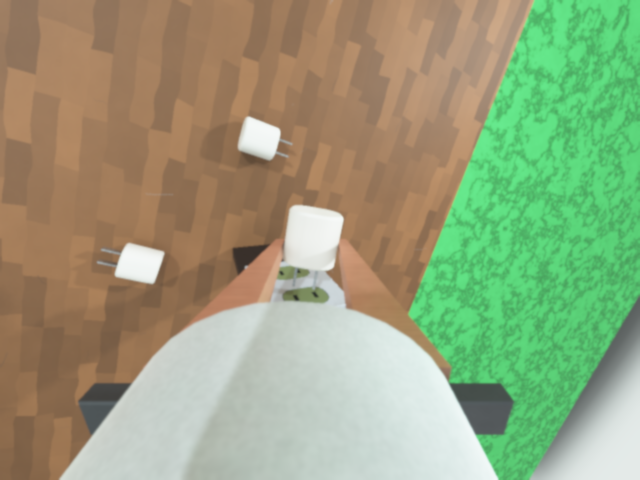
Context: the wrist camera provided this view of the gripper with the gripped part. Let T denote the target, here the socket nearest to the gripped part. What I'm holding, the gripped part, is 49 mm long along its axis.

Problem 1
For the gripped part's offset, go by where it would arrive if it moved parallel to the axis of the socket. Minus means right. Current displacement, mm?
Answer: 1.4 mm
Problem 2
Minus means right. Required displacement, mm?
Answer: -1.4 mm
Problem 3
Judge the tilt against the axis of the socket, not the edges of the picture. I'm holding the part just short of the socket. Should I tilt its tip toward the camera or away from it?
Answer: Away from the camera.
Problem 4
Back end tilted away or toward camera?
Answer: away
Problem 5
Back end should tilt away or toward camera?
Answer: toward
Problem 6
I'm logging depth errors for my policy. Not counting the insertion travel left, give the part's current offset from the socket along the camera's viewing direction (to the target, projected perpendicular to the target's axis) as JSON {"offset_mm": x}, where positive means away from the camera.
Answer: {"offset_mm": 2.0}
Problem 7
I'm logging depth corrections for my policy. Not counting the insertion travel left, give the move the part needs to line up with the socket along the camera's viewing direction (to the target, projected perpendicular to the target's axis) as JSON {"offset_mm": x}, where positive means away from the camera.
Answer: {"offset_mm": -2.0}
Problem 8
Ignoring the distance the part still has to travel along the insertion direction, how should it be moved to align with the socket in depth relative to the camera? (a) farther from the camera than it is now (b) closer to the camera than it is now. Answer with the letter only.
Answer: b
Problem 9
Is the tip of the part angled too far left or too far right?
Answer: Too far left
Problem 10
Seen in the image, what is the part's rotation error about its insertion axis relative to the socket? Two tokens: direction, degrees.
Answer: clockwise 22
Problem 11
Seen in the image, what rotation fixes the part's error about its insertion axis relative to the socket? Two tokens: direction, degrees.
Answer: anticlockwise 22
